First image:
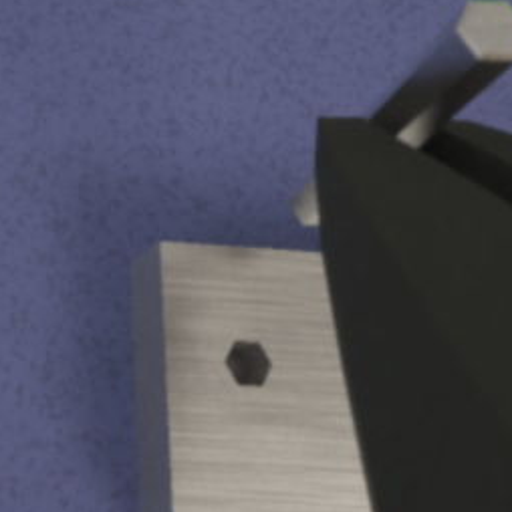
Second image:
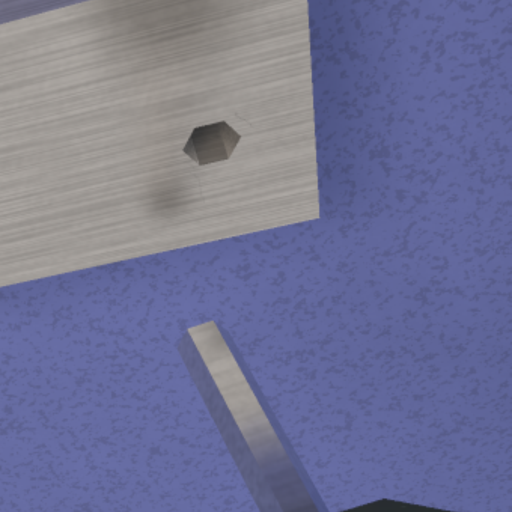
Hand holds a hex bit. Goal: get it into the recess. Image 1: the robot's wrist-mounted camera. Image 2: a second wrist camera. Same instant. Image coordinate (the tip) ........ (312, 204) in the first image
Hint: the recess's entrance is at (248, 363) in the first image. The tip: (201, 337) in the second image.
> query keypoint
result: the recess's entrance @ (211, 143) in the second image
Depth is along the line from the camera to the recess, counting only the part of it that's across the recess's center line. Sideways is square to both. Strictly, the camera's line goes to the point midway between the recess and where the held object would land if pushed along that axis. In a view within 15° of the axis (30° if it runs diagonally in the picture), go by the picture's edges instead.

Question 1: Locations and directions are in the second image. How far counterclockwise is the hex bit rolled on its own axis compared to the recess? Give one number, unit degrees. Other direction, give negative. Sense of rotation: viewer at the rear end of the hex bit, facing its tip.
0
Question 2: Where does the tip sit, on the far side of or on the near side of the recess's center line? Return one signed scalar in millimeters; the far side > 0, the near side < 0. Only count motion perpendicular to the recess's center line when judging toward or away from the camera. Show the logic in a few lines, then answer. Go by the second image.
The second image: tip at (201, 337), recess at (211, 143)
The first image: tip at (312, 204), recess at (248, 363)
Let g be the gap along the axis, d the offset away from the second image's camera, and s the offset to the right in the second image
s ≈ -7.1 mm
In the second image it looks 22.1 mm out along the axis: 0.65 g + 0.76 d + 0.03 s = 22.1
In the first image it looks -16.3 mm across the axis (down is positive): -0.97 d - 0.24 s = -16.3
Solving: g = 12.6 mm, d = 18.6 mm
=> 18.6
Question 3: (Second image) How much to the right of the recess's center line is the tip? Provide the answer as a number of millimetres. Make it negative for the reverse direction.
-7.1
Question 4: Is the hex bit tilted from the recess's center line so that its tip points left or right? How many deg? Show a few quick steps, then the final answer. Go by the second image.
Tip at (201, 337)
20 mm back along its center line: (266, 459)
If it were straight, that would be at (234, 467)
The difference has a component of 32.6 px right
At about 9.46 px/mm, that's 32.6 / 9.46 = 3.4 mm
Its rear end leans asin(3.4 / 20) = 10° that way, so its tip points left
=> left, 10°
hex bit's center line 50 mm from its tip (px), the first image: (442, 79)
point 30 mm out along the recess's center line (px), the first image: (347, 332)
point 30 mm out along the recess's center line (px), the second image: (268, 326)
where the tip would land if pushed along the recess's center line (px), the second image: (183, 266)
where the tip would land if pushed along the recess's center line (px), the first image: (274, 225)
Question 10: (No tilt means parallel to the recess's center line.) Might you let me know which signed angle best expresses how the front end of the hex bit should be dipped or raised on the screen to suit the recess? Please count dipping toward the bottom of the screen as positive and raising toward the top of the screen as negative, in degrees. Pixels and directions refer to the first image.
-4°
